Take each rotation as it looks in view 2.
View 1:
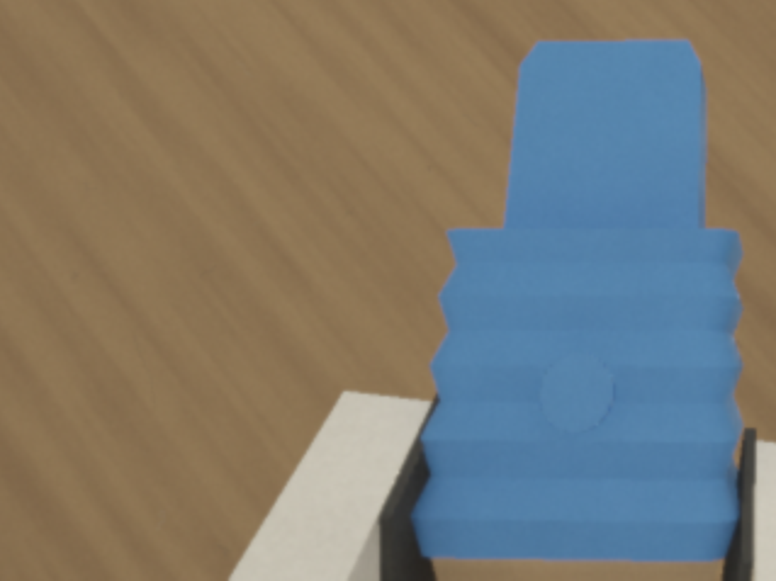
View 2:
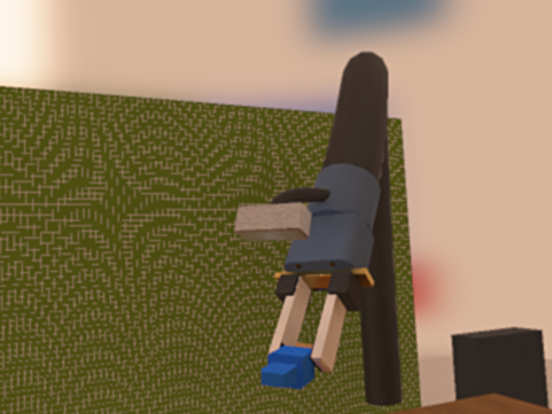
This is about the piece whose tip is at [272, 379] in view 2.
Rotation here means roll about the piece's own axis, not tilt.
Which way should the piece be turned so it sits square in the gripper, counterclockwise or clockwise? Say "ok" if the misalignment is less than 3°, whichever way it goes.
Counterclockwise
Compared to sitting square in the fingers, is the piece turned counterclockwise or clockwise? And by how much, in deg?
Clockwise, 5.1°
